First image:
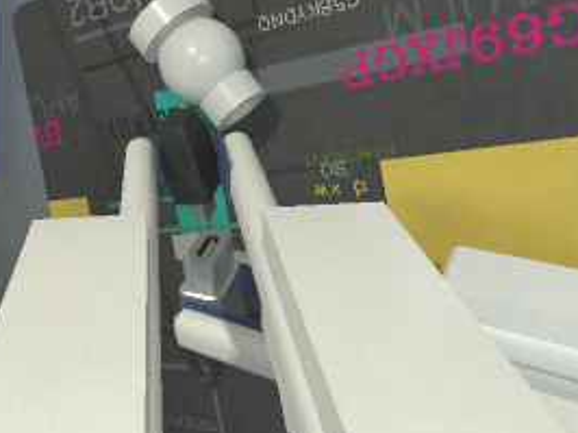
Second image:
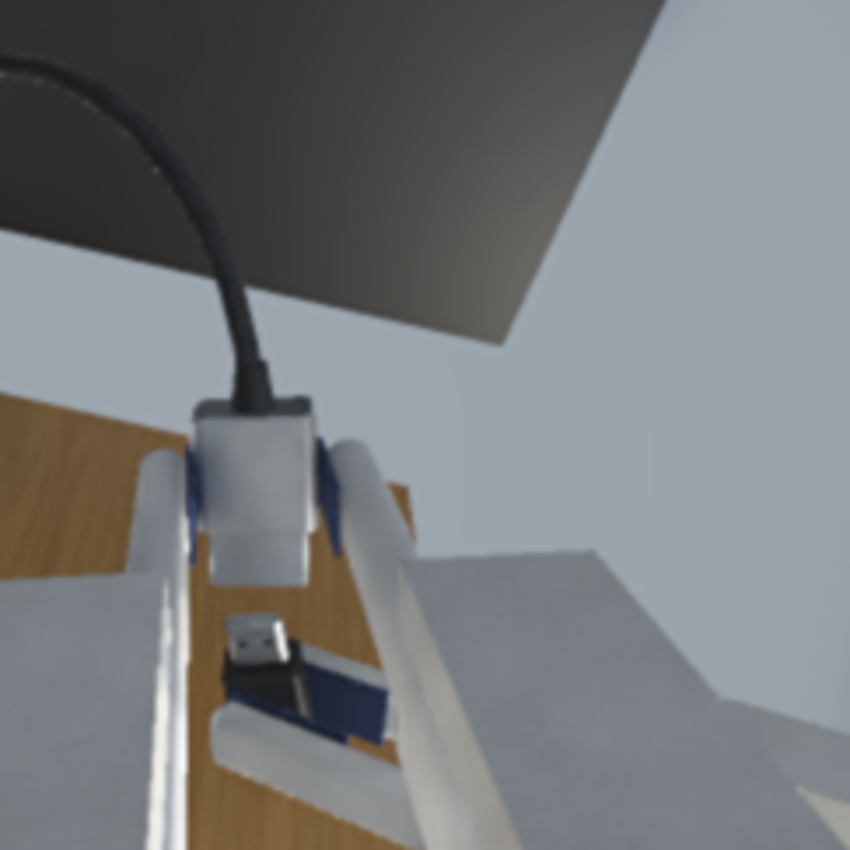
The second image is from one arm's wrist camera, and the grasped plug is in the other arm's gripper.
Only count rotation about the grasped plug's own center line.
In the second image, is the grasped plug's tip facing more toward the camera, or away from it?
toward
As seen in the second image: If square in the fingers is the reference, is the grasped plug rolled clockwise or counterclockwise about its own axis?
counterclockwise
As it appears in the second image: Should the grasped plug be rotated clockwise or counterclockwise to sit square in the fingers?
clockwise
